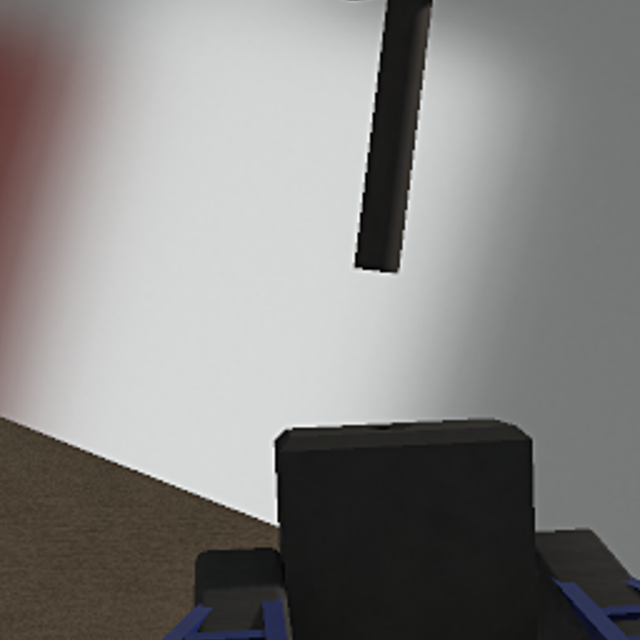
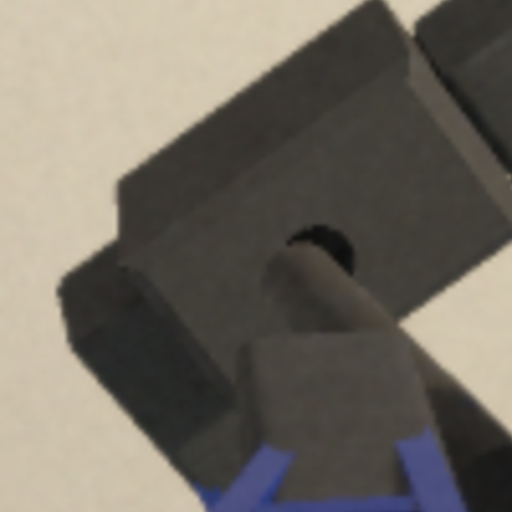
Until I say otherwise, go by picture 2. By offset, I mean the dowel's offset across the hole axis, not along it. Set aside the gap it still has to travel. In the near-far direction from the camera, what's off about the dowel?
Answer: It's too near the camera.
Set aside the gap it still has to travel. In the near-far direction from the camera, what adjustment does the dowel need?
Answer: Move it farther from the camera.
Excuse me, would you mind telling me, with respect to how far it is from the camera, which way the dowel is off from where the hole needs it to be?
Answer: Too near the camera
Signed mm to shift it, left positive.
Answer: -1.6 mm
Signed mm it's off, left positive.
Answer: 1.6 mm
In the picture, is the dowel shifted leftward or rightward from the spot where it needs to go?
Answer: It's shifted leftward.
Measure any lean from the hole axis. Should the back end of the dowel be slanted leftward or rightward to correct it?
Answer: It should be slanted leftward.
